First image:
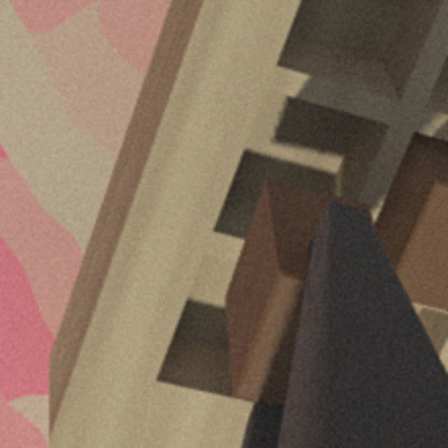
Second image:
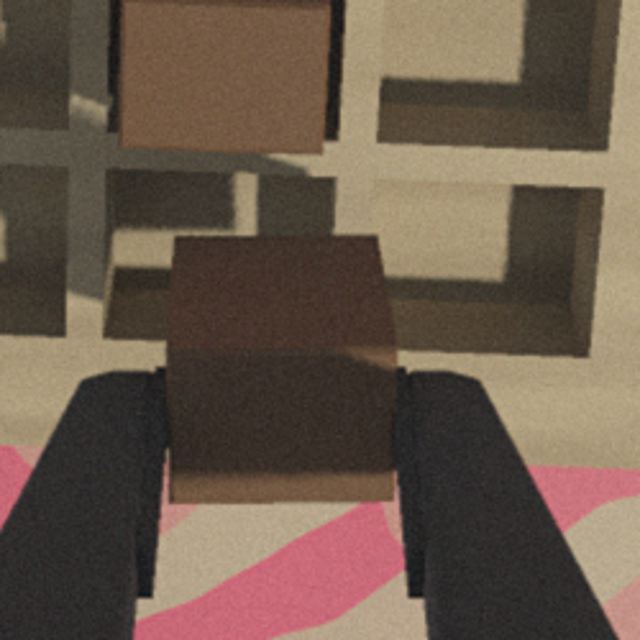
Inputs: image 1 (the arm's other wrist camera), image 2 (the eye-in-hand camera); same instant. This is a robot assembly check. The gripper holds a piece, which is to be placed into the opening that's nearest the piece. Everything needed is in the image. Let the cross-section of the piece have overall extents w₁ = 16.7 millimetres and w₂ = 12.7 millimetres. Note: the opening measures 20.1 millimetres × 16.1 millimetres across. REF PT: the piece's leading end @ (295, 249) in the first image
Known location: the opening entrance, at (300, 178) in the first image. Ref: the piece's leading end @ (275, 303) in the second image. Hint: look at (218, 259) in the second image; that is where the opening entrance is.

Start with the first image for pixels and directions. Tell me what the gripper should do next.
Tilt the piece's tail end 3° to the right, pivoting on its leading end. Twist it 2° clockwise, as seen from its tail end. Move the piece 3 mm to the right and 4 mm nearer to the camera. Then push it straight in.

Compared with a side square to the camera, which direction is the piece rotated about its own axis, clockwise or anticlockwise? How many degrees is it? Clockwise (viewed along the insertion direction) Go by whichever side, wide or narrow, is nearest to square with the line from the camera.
clockwise, 26°

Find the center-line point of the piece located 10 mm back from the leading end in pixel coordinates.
(303, 294)

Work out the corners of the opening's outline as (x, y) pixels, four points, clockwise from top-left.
(266, 89), (390, 124), (331, 261), (212, 231)

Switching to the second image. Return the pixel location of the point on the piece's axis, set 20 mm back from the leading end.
(281, 423)

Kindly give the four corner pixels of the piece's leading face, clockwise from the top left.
(178, 238), (372, 236), (370, 367), (181, 369)

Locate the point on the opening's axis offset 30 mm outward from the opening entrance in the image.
(205, 414)

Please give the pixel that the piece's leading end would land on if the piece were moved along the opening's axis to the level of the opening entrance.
(275, 262)

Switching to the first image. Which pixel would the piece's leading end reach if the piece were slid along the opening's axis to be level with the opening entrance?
(285, 213)
